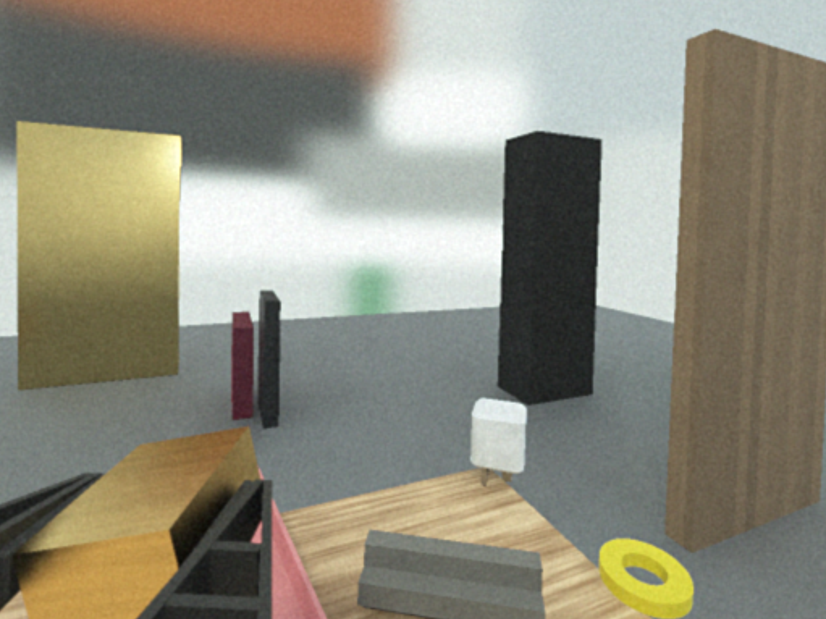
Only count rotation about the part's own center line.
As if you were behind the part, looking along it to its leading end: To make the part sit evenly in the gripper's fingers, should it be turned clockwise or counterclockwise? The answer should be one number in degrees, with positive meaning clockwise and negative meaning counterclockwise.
+12.0
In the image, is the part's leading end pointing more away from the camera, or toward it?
Away
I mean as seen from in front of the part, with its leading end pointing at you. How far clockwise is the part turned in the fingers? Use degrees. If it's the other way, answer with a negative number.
+12.0
